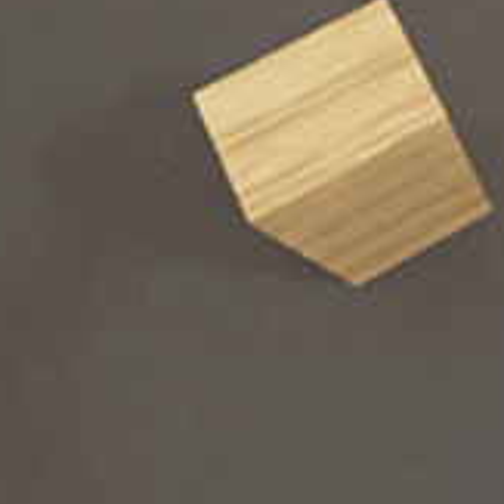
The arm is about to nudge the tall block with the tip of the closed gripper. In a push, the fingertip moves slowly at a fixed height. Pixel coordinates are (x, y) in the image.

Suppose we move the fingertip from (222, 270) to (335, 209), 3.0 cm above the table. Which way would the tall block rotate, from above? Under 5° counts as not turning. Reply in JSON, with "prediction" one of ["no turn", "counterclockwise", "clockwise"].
{"prediction": "no turn"}

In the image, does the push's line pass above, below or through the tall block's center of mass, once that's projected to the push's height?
Through it

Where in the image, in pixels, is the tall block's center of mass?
(368, 162)

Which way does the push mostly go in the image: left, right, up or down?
right
